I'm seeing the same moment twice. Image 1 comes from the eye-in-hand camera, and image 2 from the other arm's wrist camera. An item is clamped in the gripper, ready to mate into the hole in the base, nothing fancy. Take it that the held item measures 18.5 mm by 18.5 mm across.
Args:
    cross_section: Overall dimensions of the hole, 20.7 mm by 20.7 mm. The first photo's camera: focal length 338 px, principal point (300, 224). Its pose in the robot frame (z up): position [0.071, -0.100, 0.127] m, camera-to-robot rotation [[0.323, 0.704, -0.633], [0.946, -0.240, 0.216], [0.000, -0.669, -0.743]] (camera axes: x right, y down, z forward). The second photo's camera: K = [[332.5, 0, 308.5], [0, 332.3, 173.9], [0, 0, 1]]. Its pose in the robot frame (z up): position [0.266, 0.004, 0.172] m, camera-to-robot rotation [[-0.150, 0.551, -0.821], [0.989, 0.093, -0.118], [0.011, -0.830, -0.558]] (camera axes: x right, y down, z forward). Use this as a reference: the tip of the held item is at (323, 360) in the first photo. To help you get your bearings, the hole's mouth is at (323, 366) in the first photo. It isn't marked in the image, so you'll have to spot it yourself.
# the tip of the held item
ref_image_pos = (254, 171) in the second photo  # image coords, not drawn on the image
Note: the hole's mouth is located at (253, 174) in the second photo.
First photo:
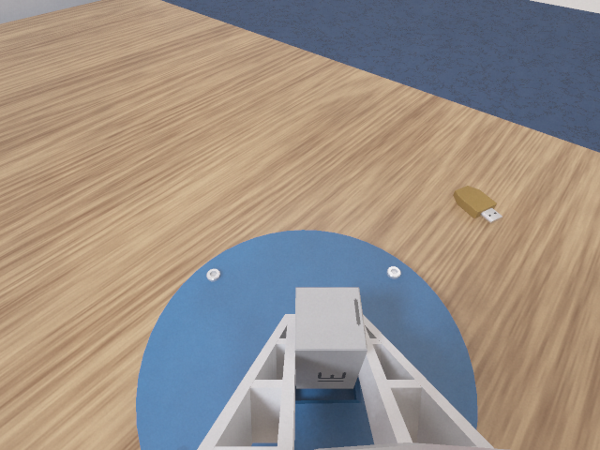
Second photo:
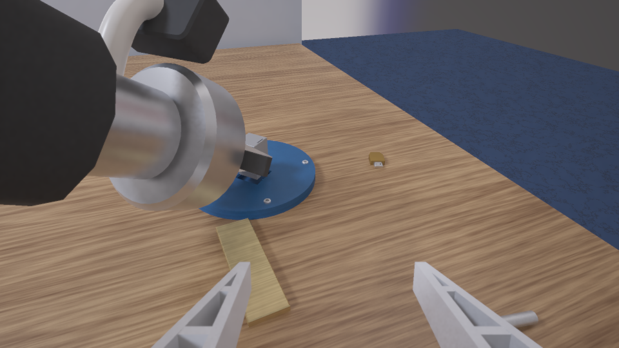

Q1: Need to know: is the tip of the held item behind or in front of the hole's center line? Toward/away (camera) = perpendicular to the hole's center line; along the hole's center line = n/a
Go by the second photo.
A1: behind

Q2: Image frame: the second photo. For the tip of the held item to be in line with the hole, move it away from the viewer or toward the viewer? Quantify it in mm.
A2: toward, 1.1 mm

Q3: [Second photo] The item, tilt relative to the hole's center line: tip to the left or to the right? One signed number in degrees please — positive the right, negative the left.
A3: 0

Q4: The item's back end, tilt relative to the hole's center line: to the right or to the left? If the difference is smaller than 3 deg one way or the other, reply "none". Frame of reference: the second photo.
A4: none

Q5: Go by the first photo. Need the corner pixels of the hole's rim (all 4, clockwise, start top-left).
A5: (292, 337), (349, 336), (357, 398), (293, 399)

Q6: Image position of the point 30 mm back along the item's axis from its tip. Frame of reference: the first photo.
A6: (328, 319)

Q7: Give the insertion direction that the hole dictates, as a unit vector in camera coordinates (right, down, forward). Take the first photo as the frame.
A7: [0.00, 0.67, 0.74]

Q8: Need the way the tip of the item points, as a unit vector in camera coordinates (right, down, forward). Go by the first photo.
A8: [0.00, 0.67, 0.74]

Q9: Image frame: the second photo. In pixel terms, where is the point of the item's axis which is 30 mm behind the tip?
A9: (251, 141)

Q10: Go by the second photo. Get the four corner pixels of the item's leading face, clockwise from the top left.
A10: (239, 174), (251, 164), (269, 169), (257, 180)

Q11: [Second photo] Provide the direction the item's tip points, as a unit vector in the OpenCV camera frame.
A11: [-0.01, 0.83, 0.56]

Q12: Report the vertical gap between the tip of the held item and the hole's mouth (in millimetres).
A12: 1.5 mm

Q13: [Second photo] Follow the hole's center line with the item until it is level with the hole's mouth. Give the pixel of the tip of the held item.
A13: (254, 173)

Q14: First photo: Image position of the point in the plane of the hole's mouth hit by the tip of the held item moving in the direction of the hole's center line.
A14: (323, 361)
